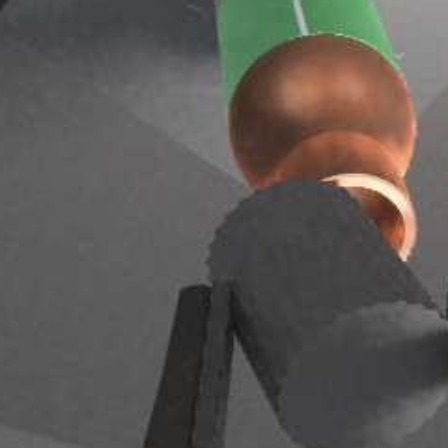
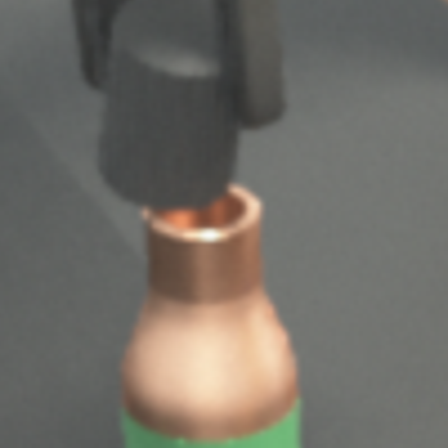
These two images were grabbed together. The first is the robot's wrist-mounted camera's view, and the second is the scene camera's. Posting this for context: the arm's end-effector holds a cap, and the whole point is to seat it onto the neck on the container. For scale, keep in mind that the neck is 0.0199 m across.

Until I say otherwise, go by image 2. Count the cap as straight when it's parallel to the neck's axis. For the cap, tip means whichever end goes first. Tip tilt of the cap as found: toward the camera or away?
As found, the tip is tilted 12° away from the camera.
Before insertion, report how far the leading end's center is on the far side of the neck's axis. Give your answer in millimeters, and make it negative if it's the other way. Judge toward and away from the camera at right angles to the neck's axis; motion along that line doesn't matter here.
7
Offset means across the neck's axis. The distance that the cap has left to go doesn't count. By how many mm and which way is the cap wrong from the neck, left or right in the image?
6 mm left
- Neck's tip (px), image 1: [349, 235]
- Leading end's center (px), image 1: [288, 251]
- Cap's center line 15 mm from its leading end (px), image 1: [327, 313]
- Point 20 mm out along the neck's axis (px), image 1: [368, 315]
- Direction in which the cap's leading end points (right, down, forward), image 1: [-0.35, -0.54, 0.77]
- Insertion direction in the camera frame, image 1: [-0.11, -0.53, 0.84]
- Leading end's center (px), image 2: [165, 169]
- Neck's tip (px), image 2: [201, 208]
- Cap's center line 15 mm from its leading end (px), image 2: [174, 100]
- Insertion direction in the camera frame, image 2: [-0.03, 0.83, 0.56]
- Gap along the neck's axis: 4 mm
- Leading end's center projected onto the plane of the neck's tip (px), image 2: [166, 191]
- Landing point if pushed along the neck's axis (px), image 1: [286, 235]
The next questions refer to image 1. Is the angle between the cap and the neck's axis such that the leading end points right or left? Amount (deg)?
14° left
